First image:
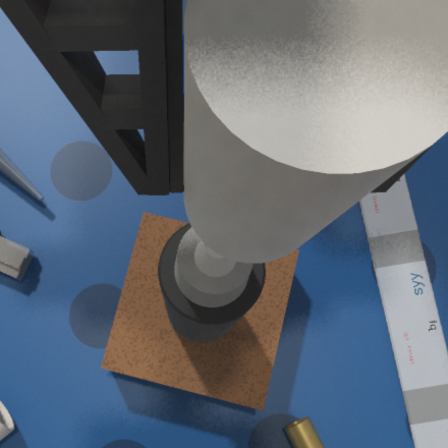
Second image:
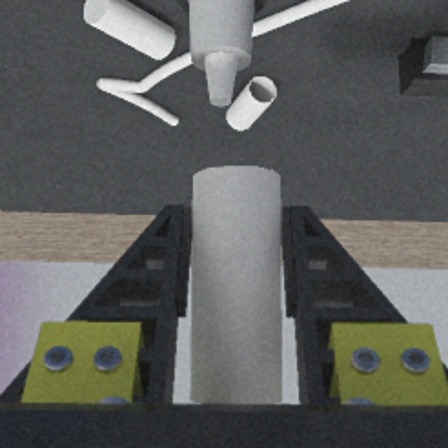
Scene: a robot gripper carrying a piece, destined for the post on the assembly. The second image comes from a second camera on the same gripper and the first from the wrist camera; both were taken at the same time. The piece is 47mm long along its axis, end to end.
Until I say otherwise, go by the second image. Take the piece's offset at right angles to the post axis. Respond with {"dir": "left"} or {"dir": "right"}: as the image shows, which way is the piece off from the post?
{"dir": "right"}

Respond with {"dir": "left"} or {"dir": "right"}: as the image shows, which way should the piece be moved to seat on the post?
{"dir": "left"}

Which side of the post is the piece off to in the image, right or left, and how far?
Right, 4 mm

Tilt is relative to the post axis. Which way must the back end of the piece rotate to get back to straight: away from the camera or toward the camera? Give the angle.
Toward the camera, 3°

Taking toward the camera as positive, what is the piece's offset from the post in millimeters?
3 mm
